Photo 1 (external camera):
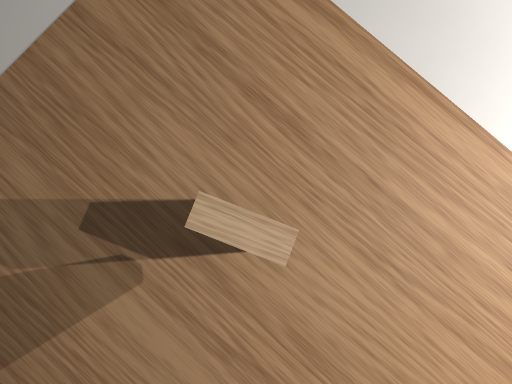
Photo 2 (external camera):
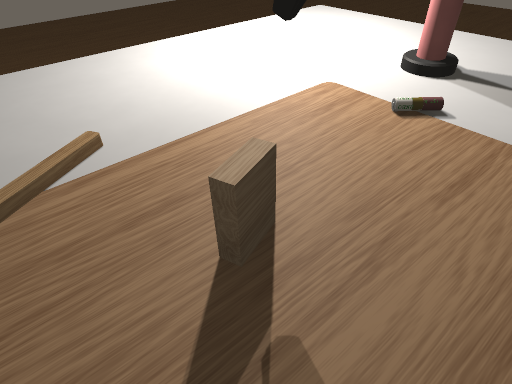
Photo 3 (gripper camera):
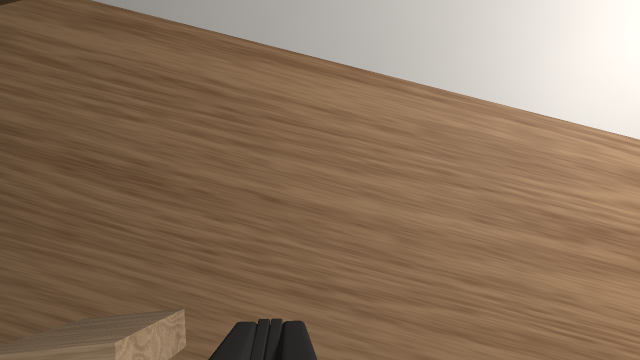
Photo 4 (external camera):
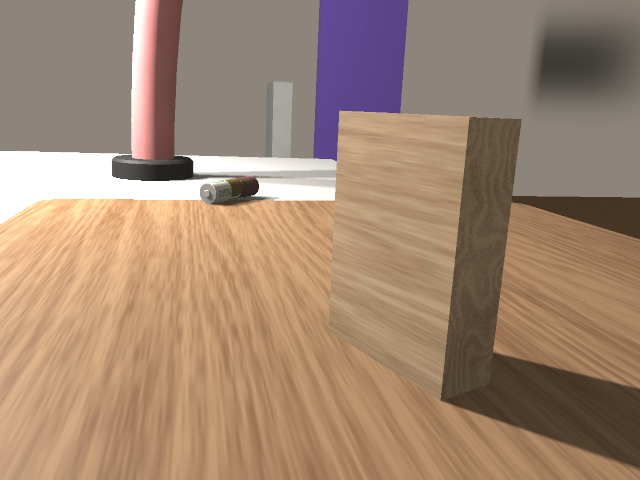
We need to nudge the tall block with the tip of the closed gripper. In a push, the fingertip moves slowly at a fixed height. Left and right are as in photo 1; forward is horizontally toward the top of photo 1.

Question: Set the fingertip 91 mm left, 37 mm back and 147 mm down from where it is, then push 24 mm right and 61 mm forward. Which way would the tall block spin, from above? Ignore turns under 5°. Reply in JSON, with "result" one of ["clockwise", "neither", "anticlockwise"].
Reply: {"result": "anticlockwise"}
